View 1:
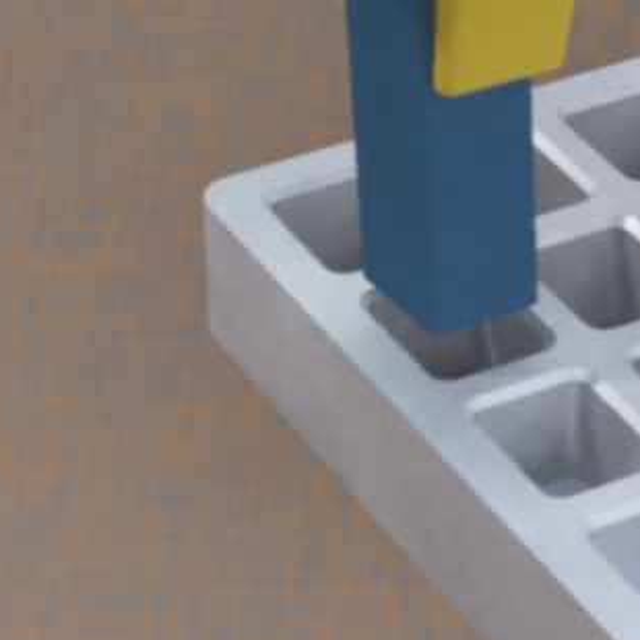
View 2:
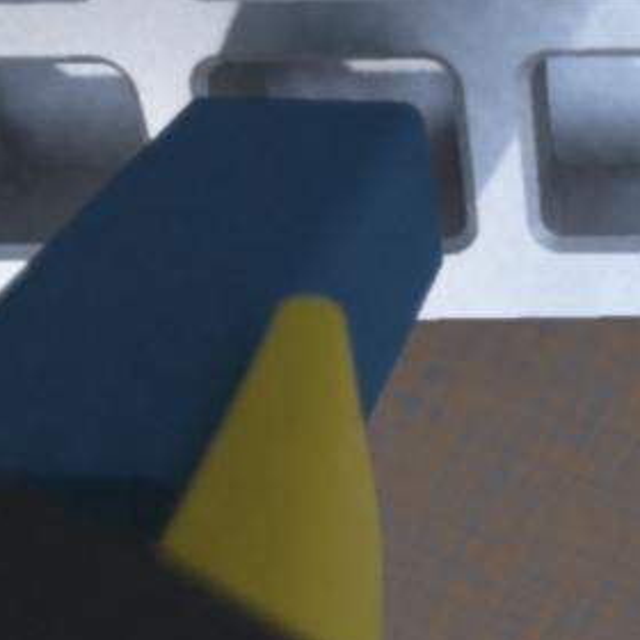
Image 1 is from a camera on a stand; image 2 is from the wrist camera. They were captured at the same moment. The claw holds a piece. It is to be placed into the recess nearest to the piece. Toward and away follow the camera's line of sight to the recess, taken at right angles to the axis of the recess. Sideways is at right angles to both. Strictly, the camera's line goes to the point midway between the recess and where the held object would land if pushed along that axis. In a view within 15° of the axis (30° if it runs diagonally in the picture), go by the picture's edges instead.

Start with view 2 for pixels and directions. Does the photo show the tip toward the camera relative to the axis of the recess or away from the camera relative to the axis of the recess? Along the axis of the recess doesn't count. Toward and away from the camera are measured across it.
Away
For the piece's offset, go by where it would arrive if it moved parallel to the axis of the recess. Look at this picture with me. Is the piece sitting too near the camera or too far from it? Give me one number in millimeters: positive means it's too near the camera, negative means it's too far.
-1.1 mm
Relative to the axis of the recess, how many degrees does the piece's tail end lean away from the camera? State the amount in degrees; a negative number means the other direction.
3.3
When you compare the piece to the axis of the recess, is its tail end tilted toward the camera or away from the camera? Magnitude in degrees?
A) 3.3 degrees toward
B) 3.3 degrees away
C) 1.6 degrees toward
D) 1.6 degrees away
B
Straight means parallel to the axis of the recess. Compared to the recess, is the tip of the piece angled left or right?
Right.
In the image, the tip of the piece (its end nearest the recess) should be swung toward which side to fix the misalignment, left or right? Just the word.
left
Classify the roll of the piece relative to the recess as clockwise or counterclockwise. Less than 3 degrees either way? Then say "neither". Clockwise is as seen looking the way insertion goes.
neither
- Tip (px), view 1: [449, 288]
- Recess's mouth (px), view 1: [457, 319]
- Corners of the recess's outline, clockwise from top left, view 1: [361, 297], [472, 262], [554, 342], [440, 379]
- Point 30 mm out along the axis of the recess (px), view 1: [460, 130]
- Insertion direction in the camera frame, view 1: [-0.02, 0.76, 0.65]
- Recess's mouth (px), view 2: [339, 159]
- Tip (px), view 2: [318, 188]
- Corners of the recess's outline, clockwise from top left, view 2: [197, 67], [447, 64], [468, 244], [239, 247]
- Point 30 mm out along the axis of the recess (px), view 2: [258, 329]
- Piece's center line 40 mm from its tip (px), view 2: [128, 459]
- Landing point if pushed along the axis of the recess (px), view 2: [329, 166]
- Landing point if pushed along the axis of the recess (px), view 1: [449, 317]
